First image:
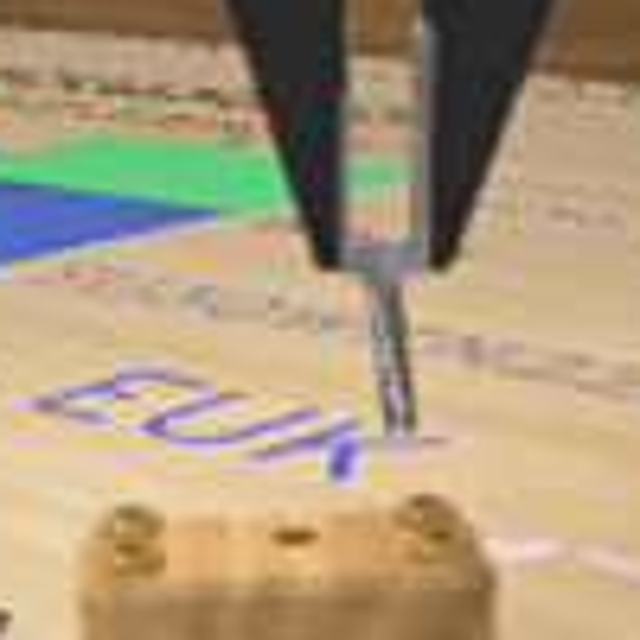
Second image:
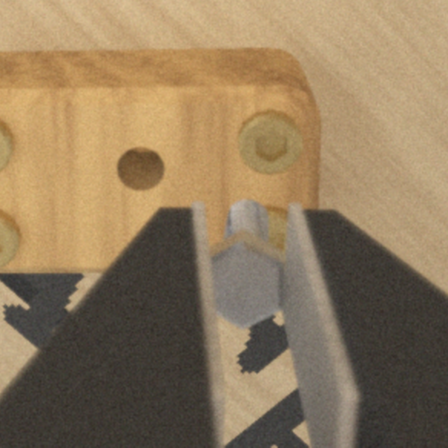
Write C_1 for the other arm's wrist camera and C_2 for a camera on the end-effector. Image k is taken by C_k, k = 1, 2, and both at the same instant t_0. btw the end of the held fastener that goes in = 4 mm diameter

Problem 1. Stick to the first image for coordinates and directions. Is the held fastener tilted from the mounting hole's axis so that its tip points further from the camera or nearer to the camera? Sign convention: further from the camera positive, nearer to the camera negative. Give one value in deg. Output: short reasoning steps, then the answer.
If it were straight, the held fastener would be seen about 73° from end-on
It's seen about 83° from end-on
Its back end leans 83 - 73 = 10° further from the camera, so its tip points nearer to the camera
Final answer: -10

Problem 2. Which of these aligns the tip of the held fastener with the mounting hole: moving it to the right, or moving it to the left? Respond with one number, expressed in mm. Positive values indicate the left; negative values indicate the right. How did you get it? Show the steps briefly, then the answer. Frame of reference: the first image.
Tip at (401, 432), mounting hole at (296, 536)
Gap along the axis ≈ 10.7 mm
Pushed straight in, it lands at (400, 535)
Its miss has a component of 104.5 px to the right
Scale that way ≈ 10.05 px/mm
Offset = 104.5 / 10.05 = 10.4 mm
Final answer: 10.4

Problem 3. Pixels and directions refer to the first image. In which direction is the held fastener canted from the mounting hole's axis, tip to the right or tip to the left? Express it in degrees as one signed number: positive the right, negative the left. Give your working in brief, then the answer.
Tip at (401, 432)
10 mm back along its center line: (389, 332)
If it were straight, that would be at (401, 334)
The difference has a component of 11.3 px to the left
At about 10.29 px/mm, that's 11.3 / 10.29 = 1.1 mm
Its back end leans asin(1.1 / 10) = 6° that way, so its tip points to the right
Final answer: 6
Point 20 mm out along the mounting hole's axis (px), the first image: (293, 343)
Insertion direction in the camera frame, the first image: [0.04, 0.94, 0.35]
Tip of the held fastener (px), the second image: (247, 218)
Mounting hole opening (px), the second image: (140, 169)
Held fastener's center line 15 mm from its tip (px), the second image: (243, 269)
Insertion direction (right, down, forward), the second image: [0.04, -0.31, 0.95]
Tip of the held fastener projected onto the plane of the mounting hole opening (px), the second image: (240, 173)

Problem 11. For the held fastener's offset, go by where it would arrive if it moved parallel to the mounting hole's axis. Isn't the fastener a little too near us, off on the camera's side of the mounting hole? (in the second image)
No
